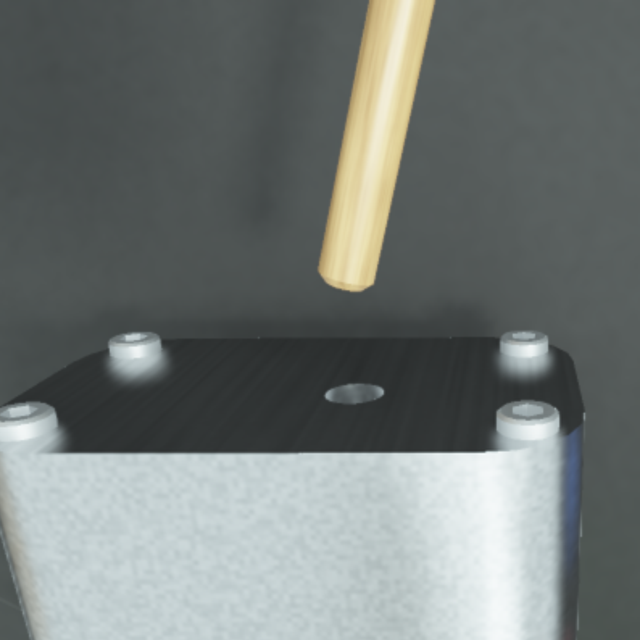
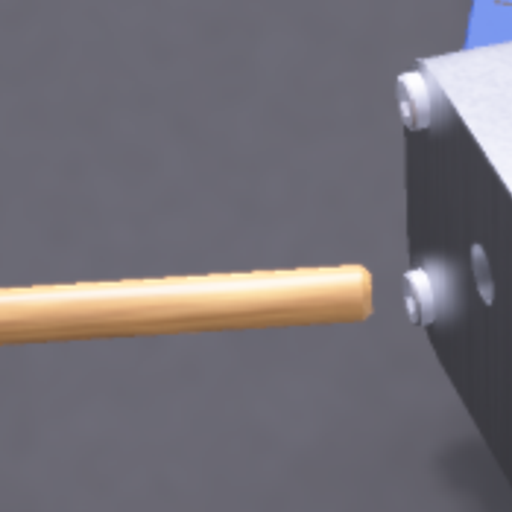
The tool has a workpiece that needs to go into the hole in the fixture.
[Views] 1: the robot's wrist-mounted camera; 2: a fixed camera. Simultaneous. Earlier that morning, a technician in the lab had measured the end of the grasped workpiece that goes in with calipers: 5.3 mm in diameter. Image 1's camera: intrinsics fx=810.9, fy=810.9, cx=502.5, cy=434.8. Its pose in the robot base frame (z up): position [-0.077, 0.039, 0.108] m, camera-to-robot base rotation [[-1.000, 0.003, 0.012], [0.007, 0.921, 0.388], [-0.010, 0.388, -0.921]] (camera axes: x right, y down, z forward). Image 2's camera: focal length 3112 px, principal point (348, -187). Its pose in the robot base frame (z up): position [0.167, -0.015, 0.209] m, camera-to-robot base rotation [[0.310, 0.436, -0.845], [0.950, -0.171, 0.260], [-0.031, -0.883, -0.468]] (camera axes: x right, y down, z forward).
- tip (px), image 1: (344, 284)
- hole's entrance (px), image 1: (354, 393)
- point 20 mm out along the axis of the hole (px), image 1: (337, 187)
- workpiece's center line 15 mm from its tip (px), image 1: (377, 121)
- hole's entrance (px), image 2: (482, 273)
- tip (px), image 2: (371, 292)
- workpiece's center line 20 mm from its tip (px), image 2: (159, 306)
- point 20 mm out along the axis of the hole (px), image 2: (282, 317)
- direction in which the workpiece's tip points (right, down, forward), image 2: [1.00, -0.06, 0.01]
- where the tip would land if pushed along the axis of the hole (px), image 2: (482, 268)
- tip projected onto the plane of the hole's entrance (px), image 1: (353, 395)
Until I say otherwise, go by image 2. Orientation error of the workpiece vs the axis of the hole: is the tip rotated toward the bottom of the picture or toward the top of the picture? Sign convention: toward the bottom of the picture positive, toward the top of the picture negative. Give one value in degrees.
9
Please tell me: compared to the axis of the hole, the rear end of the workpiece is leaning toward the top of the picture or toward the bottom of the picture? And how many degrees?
9° up
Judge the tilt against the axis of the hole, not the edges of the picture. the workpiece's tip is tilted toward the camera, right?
yes
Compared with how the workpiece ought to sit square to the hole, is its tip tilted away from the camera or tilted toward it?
Toward it
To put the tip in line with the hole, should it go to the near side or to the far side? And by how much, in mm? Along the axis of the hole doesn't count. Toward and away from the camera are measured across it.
0.4 mm to the far side
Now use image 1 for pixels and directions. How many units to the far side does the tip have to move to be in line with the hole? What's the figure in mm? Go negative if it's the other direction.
0.6
